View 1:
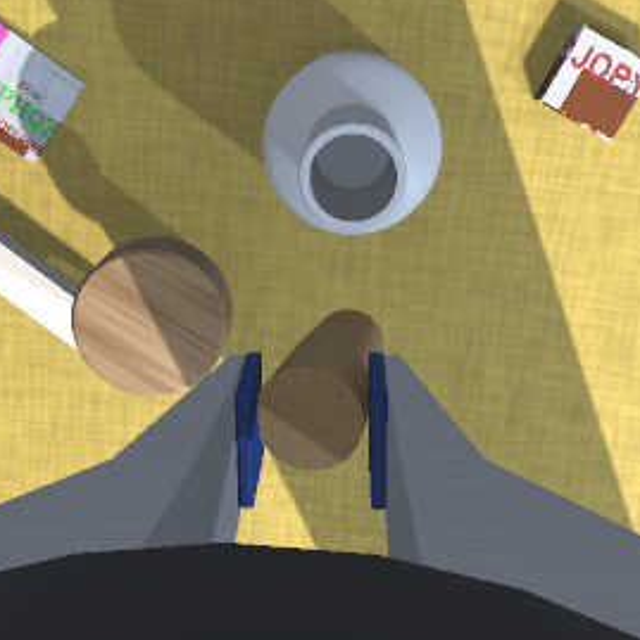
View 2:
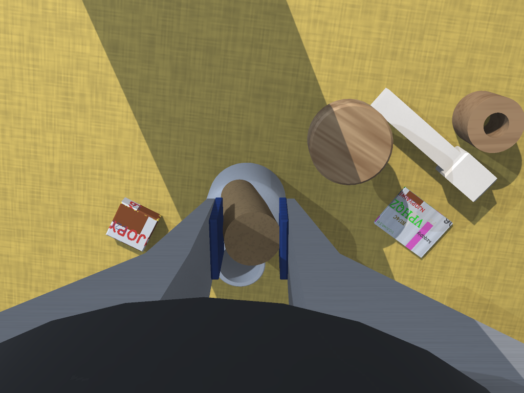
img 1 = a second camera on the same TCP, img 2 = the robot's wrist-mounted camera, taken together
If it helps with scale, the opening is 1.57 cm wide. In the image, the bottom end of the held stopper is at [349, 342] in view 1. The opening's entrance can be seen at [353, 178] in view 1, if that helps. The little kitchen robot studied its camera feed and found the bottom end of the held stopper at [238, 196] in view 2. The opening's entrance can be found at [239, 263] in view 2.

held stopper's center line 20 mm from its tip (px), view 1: [329, 379]
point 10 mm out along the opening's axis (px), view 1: [353, 187]
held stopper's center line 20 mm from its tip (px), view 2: [245, 217]
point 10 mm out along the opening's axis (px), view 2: [237, 276]
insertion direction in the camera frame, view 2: [0.01, -0.31, 0.95]
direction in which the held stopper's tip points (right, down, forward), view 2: [-0.15, -0.32, 0.94]
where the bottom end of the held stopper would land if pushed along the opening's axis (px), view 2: [239, 191]
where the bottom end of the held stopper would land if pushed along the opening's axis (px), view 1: [349, 332]
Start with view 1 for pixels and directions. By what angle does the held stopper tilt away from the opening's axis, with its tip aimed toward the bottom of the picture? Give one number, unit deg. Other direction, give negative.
+0.3
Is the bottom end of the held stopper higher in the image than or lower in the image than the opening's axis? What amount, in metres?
0.029 m lower
